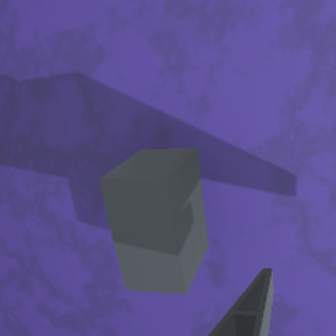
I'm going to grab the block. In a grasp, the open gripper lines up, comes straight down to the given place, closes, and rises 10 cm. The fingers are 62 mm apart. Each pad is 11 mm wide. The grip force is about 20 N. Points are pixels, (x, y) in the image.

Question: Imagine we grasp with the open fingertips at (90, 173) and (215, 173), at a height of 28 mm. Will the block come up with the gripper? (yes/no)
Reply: yes
